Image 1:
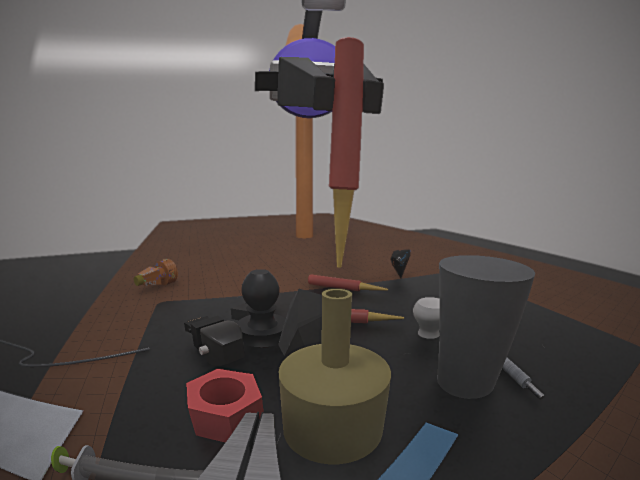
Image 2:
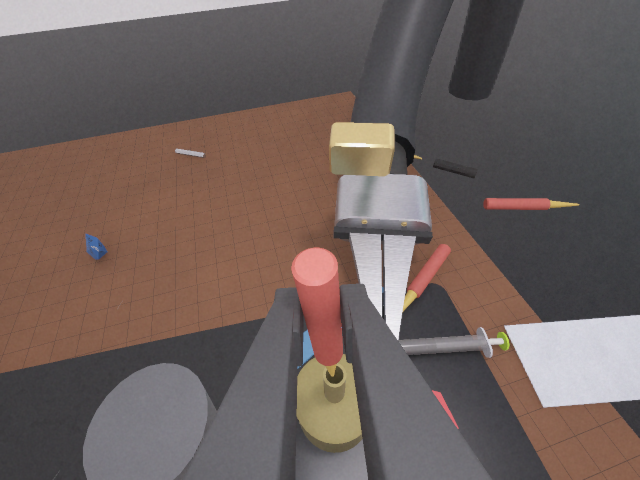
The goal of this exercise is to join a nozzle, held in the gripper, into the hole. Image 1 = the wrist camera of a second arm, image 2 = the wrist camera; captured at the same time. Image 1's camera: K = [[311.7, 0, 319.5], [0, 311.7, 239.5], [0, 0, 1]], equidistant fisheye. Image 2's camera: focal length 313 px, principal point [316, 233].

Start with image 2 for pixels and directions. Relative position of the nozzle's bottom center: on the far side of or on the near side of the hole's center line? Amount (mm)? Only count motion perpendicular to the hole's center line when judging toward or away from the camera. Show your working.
Image 2: bottom at [332, 374], hole at [334, 374]
Image 1: bottom at [339, 267], hole at [336, 293]
Let g be the gap along the axis, d the offset away from image 2's camera, and s the offset to the right in image 2
s ≈ -1.2 mm
In image 2 it looks 0.0 mm out along the axis: 0.29 g + 0.96 d + 0.01 s = 0.0
In image 1 it looks 11.5 mm out along the axis: 0.94 g - 0.34 d - 0.05 s = 11.5
Solving: g = 11.0 mm, d = -3.3 mm
Answer: near side, 3.3 mm

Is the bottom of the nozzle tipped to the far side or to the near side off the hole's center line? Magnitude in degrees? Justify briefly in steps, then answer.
If it were straight, the nozzle would be seen about 17° from end-on
It's seen about 16° from end-on
Its top leans 17 - 16 = 1° to the near side, so its bottom points to the far side
Answer: far side, 1°

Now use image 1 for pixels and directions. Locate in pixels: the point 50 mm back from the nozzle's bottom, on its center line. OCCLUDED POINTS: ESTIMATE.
[345, 149]

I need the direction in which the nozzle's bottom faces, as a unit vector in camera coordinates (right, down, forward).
[-0.05, 0.99, 0.16]

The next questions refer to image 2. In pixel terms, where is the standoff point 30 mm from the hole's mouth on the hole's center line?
[334, 354]

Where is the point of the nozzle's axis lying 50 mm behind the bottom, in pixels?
[326, 336]

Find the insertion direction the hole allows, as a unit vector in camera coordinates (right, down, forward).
[0.04, 0.66, 0.75]

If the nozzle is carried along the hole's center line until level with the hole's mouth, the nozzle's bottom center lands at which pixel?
[332, 381]

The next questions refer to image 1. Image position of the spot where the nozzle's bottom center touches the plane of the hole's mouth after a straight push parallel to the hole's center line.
[338, 291]
